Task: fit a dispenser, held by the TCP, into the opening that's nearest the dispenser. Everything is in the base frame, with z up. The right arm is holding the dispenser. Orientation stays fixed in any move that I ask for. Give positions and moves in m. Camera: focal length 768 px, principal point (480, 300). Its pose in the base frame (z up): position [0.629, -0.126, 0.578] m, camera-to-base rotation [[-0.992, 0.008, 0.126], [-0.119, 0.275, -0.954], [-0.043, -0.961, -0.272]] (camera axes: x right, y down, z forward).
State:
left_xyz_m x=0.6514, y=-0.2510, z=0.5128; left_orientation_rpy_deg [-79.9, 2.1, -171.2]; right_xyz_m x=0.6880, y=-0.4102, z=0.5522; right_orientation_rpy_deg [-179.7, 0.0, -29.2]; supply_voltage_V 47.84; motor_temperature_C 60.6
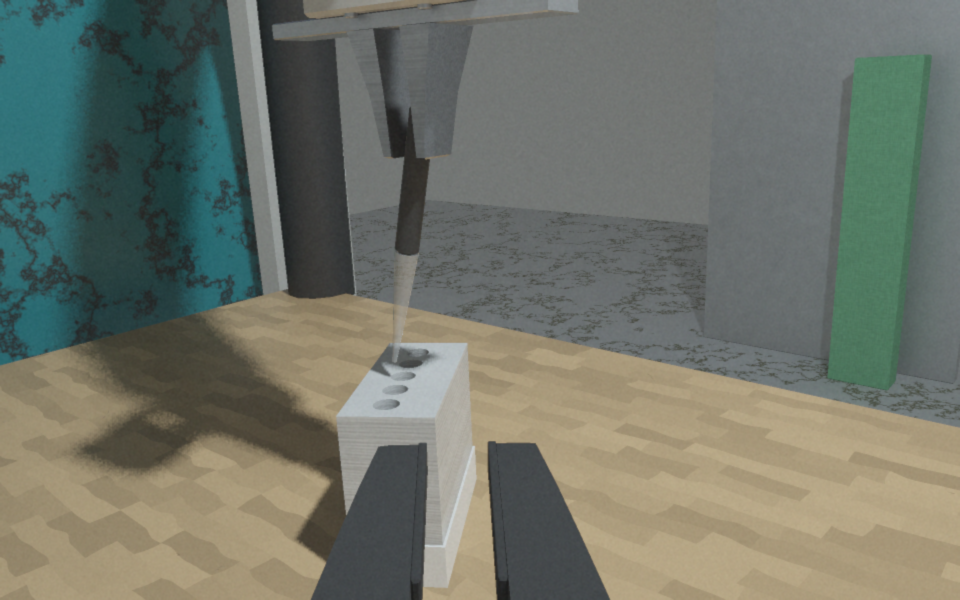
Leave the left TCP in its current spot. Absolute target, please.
x=0.6514, y=-0.2510, z=0.5128
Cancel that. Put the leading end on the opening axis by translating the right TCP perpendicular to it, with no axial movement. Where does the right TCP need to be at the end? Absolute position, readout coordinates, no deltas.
x=0.6854, y=-0.4133, z=0.5522
